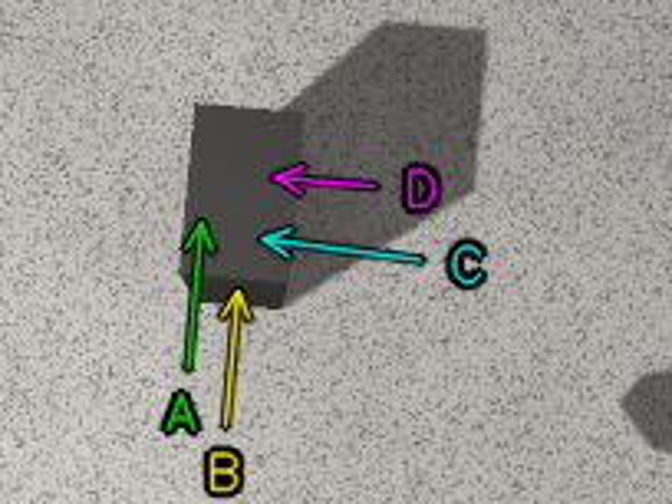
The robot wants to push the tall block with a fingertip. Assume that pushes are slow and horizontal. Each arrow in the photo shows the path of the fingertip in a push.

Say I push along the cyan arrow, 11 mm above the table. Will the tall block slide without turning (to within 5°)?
Yes
